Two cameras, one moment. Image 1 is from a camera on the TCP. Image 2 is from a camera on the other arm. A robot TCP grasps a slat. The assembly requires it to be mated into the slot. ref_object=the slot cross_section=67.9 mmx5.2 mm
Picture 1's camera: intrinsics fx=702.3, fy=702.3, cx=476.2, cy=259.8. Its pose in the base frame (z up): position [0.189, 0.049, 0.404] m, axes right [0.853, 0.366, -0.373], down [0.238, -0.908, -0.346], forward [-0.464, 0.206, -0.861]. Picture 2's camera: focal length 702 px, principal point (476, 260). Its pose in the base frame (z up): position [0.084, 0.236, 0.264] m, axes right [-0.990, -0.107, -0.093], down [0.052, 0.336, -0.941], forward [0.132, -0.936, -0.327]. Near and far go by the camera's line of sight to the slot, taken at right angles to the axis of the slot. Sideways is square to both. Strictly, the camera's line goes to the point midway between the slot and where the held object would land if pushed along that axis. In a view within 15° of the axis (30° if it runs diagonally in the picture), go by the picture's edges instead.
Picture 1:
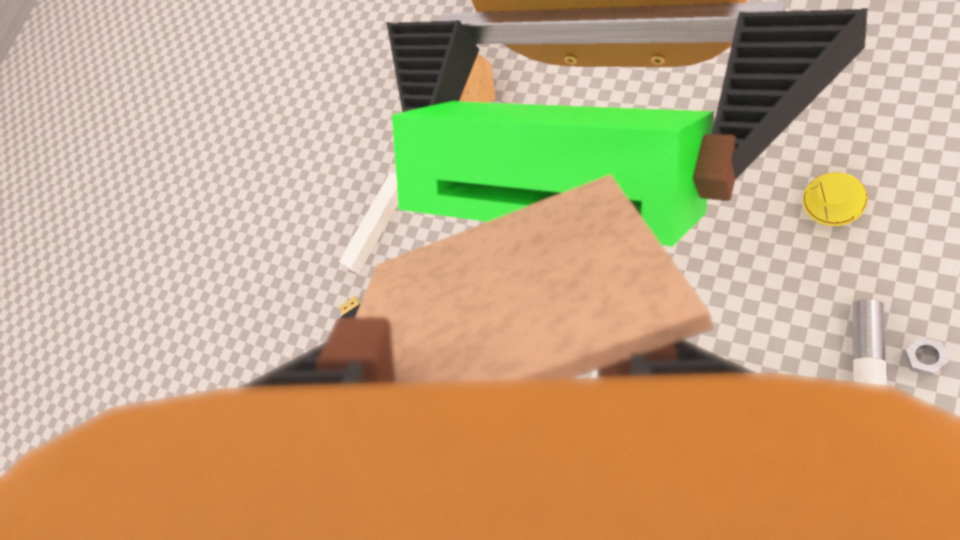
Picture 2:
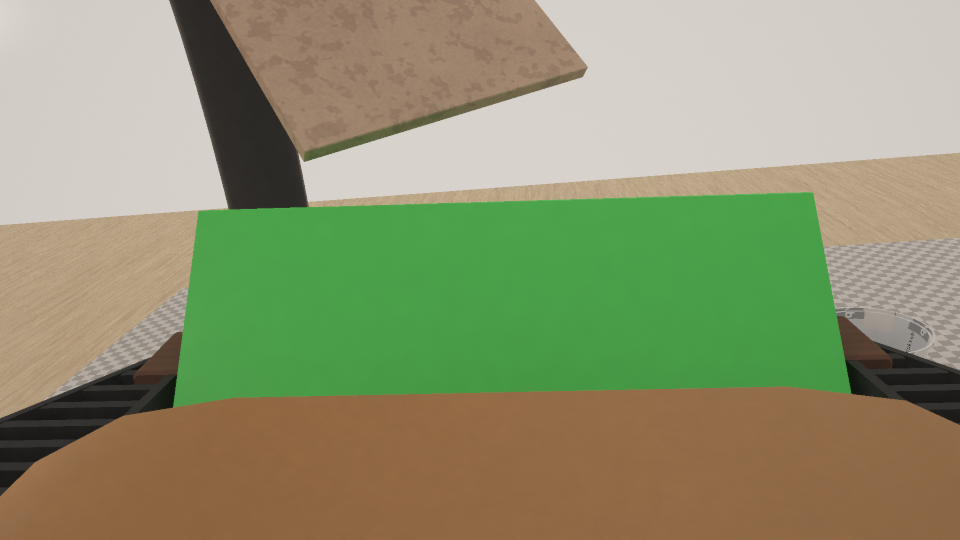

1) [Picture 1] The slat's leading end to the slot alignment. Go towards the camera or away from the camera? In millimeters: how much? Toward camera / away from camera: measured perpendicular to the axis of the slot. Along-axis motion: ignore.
away, 3.2 mm

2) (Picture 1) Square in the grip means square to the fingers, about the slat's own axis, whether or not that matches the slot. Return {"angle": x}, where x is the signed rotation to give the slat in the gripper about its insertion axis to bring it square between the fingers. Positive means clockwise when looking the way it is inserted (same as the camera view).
{"angle": 20}

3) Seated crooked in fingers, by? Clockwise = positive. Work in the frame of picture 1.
-20°

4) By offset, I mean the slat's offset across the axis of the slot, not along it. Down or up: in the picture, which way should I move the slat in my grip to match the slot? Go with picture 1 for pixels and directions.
up

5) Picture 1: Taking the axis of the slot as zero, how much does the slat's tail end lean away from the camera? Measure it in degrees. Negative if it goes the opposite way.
-26

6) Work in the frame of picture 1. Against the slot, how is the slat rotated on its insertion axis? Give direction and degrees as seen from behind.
Anticlockwise 20°

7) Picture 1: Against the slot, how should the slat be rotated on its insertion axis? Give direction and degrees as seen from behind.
Clockwise 20°
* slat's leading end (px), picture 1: (492, 225)
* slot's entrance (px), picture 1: (531, 197)
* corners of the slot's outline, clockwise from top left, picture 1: (436, 179), (642, 200), (641, 219), (437, 194)
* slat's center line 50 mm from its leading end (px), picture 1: (495, 302)
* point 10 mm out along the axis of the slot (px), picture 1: (515, 205)
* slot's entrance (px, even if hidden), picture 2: (481, 251)
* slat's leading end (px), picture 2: (460, 110)
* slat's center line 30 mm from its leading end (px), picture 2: (388, 7)
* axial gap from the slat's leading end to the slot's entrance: 29.8 mm
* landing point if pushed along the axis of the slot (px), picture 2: (461, 252)
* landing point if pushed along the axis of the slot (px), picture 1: (542, 199)

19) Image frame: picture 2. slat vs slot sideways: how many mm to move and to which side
3.7 mm, right

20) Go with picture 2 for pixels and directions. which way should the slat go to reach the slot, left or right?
right
